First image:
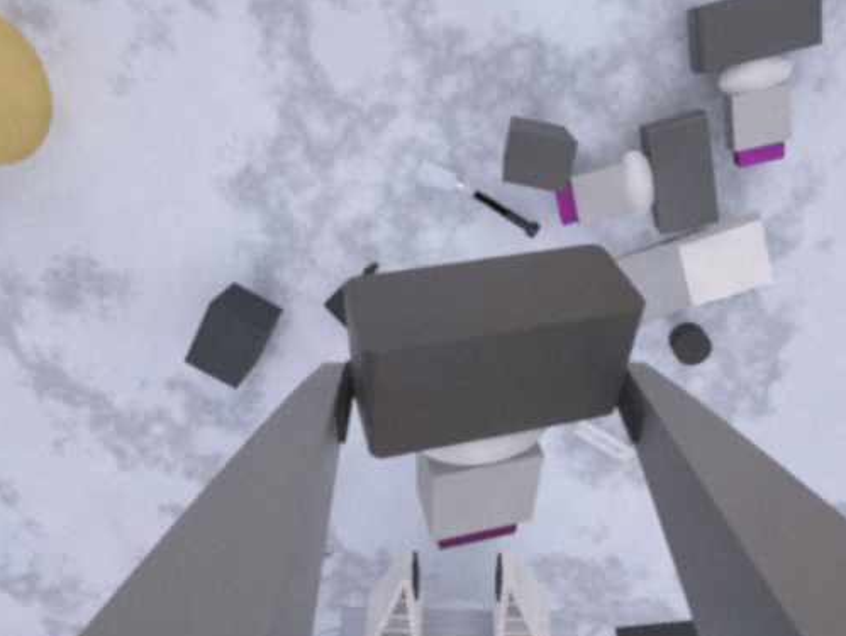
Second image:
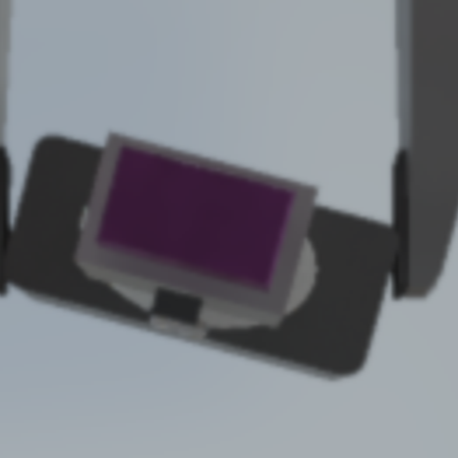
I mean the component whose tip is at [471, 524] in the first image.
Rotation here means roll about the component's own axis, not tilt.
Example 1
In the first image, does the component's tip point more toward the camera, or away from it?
Away
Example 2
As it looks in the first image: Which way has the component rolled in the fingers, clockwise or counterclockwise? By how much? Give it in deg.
Counterclockwise, 15°
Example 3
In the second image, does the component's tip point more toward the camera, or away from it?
Toward
